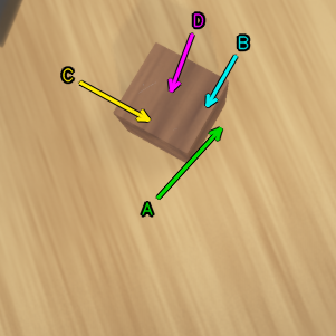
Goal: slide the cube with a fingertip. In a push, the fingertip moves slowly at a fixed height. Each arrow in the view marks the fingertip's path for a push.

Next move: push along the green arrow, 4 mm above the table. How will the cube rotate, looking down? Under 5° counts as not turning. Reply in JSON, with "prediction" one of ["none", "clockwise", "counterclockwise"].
{"prediction": "counterclockwise"}
